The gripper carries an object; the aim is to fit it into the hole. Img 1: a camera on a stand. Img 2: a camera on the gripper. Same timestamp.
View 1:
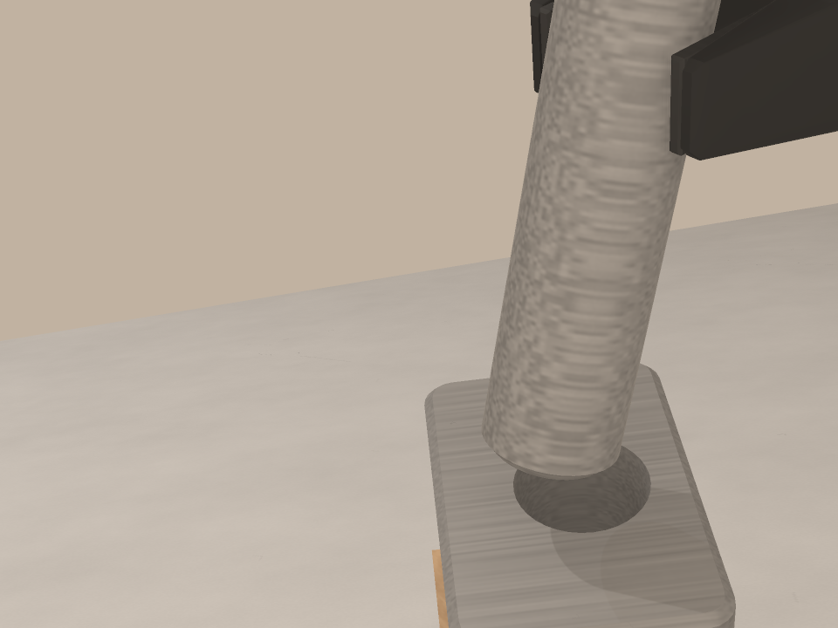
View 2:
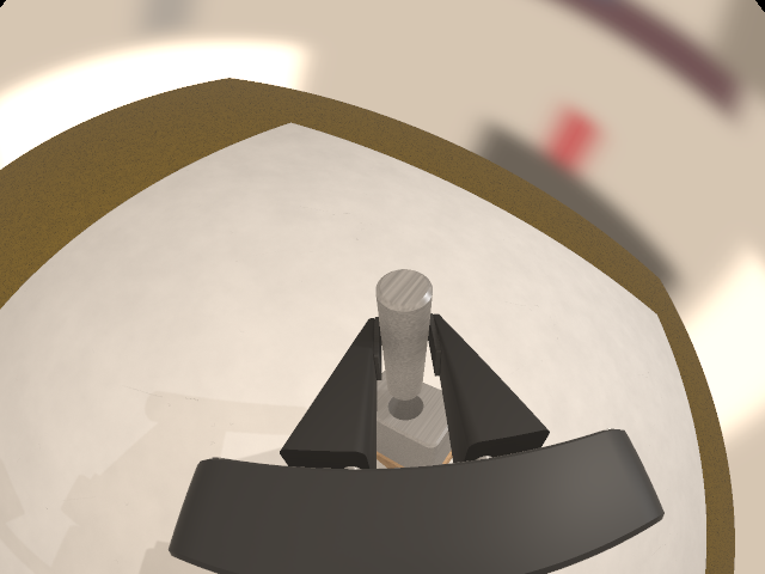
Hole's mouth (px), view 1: (581, 482)
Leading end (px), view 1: (548, 449)
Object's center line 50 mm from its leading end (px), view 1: (605, 157)
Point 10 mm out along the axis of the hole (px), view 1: (580, 439)
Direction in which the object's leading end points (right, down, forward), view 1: [-0.13, 0.90, 0.41]
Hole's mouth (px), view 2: (405, 405)
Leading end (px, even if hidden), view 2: (404, 385)
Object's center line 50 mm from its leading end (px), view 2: (404, 345)
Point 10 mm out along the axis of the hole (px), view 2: (405, 396)
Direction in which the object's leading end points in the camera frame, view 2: [0.07, 0.65, 0.75]
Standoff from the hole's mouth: 12.7 mm
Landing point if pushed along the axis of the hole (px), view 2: (405, 397)
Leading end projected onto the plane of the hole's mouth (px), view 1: (551, 504)
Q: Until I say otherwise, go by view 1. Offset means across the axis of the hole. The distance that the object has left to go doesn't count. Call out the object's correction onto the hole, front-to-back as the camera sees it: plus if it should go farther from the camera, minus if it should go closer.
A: +5.0 mm
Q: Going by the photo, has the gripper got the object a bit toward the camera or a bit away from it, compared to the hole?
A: A bit toward the camera, 5.0 mm.
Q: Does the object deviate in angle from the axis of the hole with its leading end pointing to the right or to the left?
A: Left
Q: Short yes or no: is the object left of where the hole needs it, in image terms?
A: Yes
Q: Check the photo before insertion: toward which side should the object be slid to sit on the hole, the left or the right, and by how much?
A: The right, 5.3 mm
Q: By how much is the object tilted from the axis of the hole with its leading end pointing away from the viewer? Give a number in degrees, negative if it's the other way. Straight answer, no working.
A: -12.9
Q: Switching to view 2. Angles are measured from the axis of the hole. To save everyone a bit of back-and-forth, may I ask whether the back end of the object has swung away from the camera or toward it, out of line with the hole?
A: Toward
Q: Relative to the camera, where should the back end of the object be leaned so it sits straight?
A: Away from the camera
